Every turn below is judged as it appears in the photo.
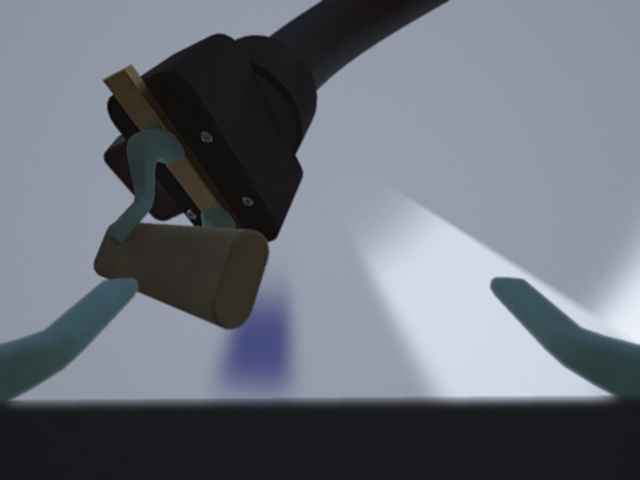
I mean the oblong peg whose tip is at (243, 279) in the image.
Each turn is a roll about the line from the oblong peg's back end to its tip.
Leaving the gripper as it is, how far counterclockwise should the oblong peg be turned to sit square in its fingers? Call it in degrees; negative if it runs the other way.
-28
